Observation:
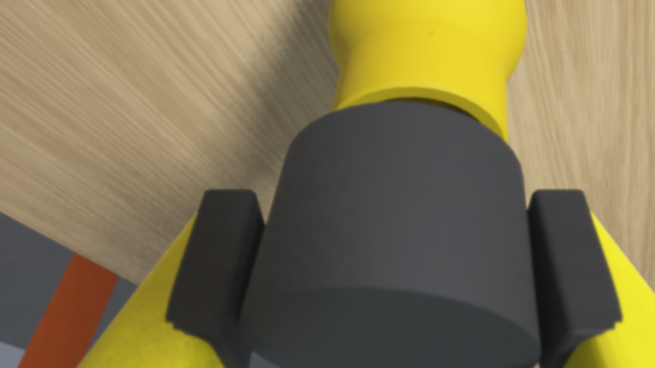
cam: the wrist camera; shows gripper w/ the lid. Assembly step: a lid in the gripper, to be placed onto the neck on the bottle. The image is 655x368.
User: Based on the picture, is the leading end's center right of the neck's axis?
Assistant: No

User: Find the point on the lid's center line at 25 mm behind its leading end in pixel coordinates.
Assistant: [390, 319]

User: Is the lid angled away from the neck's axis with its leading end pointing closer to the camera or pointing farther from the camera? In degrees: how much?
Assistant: Farther, 3.3°

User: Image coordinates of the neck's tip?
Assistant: [416, 147]

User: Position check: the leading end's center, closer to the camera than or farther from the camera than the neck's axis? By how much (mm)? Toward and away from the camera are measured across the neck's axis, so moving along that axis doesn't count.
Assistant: Closer, 6.2 mm

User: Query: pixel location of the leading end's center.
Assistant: [402, 185]

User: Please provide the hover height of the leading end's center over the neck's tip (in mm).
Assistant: 13.6 mm

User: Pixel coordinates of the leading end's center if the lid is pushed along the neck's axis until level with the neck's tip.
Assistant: [407, 127]

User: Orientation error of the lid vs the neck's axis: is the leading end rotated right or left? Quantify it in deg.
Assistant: Left, 0.5°
